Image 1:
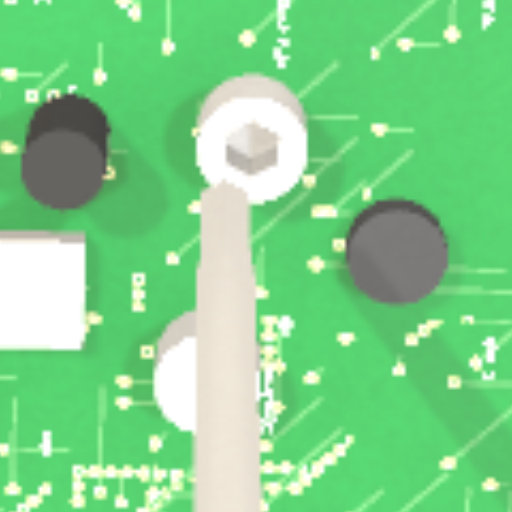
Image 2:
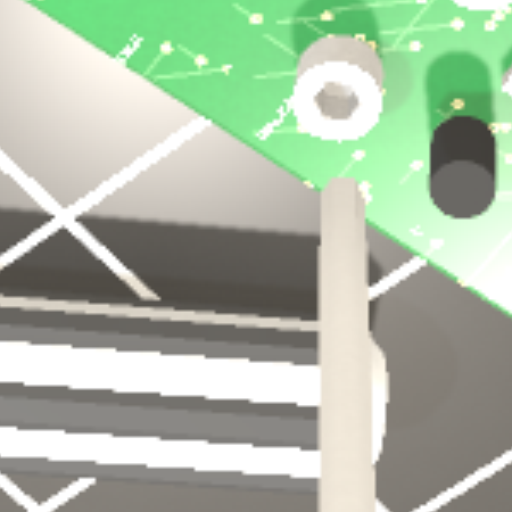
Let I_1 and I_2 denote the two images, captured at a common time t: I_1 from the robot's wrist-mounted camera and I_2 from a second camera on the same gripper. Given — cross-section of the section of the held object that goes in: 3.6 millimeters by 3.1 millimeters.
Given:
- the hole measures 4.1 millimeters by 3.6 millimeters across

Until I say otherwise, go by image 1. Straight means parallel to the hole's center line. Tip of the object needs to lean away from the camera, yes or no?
Yes
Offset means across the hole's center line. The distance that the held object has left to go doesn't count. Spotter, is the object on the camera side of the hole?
Yes
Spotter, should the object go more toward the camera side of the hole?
No
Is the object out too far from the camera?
No
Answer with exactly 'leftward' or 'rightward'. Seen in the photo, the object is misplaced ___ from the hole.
leftward
